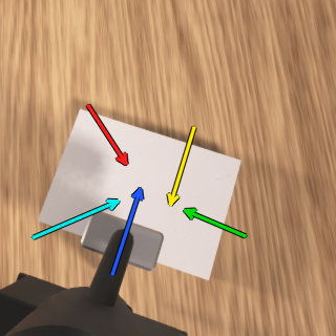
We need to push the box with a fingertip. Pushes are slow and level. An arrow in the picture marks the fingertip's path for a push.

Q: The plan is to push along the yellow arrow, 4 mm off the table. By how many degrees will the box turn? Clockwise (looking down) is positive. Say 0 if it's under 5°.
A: 23
